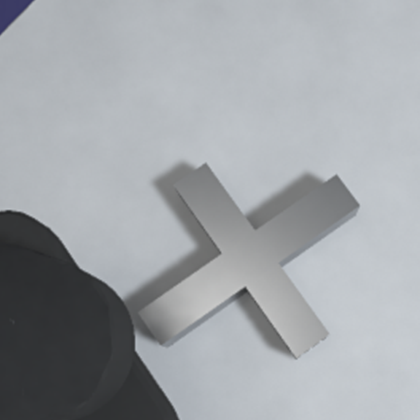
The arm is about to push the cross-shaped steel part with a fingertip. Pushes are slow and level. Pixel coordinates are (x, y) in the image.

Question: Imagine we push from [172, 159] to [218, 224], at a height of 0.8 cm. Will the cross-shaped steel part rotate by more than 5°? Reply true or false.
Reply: false
